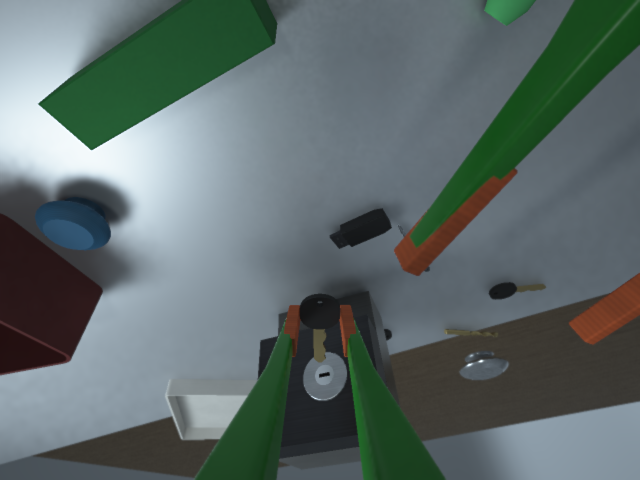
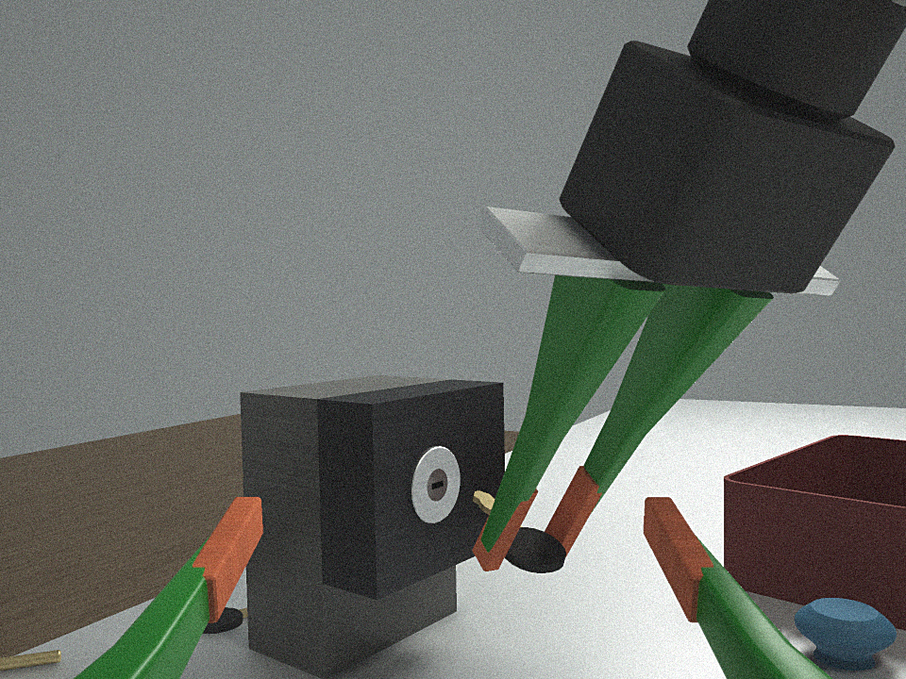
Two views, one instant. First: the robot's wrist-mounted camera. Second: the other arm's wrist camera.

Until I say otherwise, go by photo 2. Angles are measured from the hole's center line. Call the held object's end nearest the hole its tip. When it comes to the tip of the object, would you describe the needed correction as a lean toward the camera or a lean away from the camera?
Toward

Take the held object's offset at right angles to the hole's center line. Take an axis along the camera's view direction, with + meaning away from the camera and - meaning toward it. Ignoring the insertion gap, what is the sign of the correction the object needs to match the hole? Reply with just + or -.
+

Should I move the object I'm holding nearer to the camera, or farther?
I should move it farther.

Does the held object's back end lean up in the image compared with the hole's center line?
no

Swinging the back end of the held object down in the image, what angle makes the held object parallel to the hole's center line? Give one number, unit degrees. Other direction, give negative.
-24
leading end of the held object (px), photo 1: (319, 360)
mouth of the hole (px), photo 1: (324, 374)
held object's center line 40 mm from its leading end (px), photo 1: (319, 309)
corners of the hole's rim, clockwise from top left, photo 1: (319, 373), (329, 371), (329, 375), (319, 377)
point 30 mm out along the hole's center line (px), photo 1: (307, 358)
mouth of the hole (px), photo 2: (437, 485)
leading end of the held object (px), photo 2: (476, 493)
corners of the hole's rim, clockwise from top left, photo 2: (431, 483), (443, 480), (443, 486), (431, 489)
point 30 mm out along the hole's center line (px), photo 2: (497, 494)
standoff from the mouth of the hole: 24.7 mm
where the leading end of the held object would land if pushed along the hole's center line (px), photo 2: (427, 485)
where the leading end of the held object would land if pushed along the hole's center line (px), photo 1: (333, 374)
